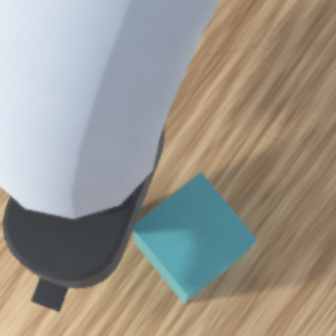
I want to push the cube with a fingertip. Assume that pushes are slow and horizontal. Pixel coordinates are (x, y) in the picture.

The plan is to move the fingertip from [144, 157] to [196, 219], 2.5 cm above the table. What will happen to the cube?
It slides, and turns clockwise by about 10° (seen from above).
